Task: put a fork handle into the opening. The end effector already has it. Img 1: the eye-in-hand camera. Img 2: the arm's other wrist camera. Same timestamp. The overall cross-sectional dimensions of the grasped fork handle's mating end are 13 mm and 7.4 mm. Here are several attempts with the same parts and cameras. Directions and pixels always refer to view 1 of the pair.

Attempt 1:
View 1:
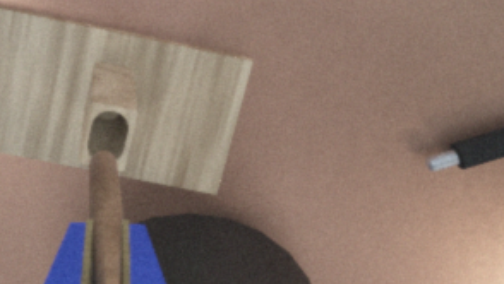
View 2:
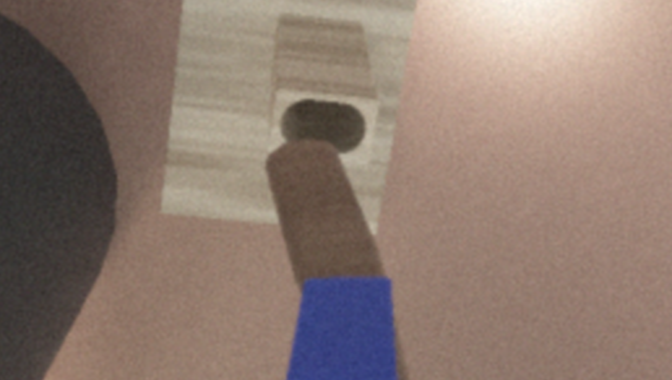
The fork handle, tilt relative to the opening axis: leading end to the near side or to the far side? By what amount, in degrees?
far side, 9 deg
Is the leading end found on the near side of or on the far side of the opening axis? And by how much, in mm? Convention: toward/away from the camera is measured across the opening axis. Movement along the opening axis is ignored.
far side, 4.8 mm
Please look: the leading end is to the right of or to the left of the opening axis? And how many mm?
left, 1.2 mm

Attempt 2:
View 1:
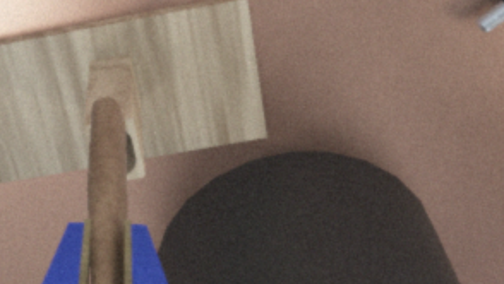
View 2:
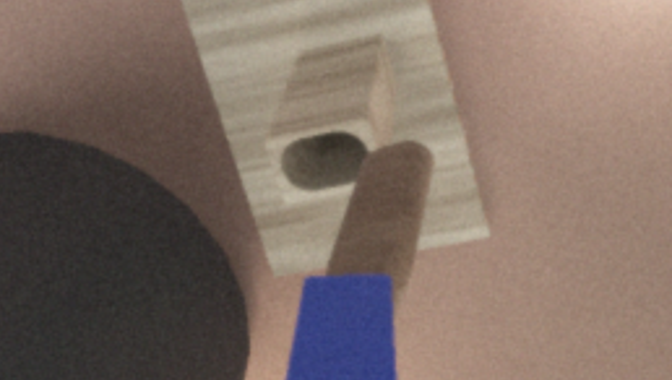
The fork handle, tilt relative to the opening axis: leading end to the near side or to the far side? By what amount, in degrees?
near side, 5 deg
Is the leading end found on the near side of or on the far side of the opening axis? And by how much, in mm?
near side, 13.8 mm
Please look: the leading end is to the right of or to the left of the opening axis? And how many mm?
left, 1.8 mm
